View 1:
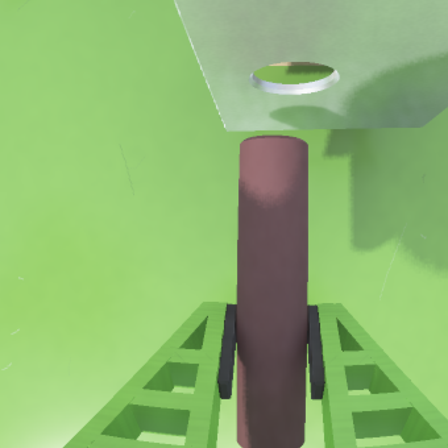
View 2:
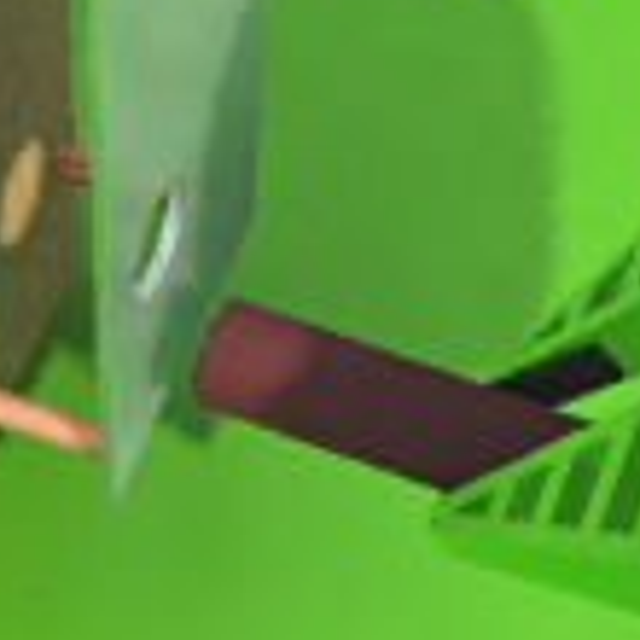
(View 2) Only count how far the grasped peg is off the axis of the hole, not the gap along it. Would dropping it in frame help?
No
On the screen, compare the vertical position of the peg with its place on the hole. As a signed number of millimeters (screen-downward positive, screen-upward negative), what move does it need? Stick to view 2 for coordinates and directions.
-12.1 mm
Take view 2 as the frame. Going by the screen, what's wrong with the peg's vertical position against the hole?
It's low
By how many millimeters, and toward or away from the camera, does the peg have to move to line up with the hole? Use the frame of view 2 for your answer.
9.8 mm toward the camera.
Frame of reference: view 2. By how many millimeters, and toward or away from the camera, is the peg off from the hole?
9.8 mm away from the camera.
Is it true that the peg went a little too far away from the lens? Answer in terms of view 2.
Yes
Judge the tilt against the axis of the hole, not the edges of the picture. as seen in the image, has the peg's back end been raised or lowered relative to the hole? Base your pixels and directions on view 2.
it's been lowered.
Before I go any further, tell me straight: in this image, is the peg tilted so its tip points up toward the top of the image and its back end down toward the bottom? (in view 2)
Yes
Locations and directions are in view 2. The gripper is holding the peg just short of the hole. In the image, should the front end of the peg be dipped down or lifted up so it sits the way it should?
down
